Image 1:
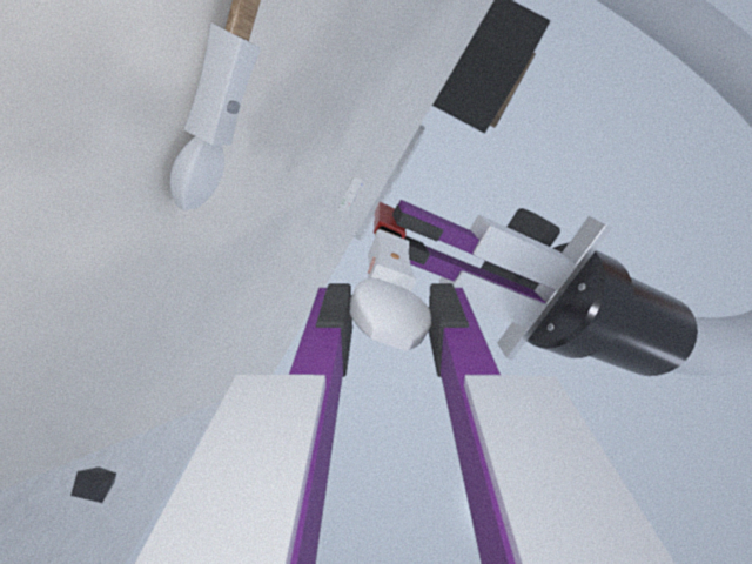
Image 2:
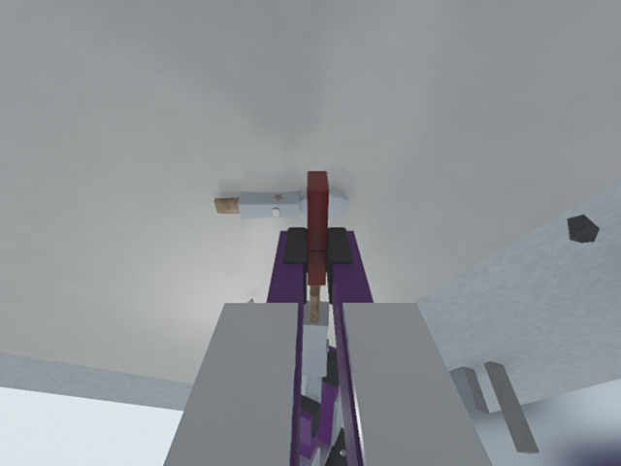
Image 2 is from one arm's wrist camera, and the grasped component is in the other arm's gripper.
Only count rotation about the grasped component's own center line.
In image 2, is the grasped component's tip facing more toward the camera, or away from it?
Toward
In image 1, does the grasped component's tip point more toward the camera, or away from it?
Away
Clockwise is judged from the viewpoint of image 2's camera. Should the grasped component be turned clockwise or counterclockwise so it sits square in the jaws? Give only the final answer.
Clockwise
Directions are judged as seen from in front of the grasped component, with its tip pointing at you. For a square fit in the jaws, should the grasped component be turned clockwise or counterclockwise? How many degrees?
Clockwise, 22°
